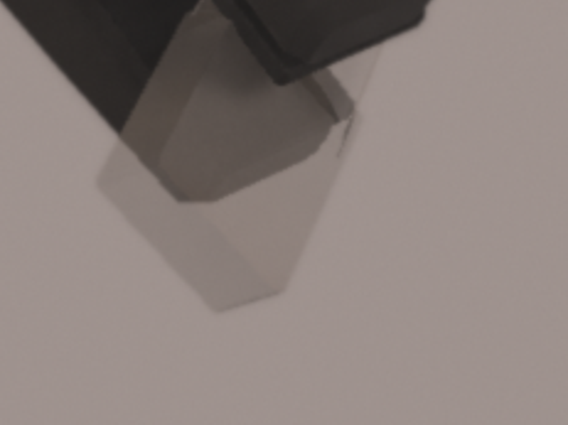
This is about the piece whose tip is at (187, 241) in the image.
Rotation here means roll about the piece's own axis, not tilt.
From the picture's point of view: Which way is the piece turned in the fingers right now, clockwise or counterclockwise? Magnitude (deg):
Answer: 25 degrees clockwise
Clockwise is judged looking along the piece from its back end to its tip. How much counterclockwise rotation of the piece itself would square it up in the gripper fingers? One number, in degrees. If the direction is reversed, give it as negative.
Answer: -25
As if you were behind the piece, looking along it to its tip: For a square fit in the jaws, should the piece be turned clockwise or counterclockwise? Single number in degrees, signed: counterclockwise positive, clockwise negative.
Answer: -25
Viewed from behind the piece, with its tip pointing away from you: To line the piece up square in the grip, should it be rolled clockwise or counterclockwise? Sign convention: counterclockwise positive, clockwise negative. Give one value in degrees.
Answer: -25
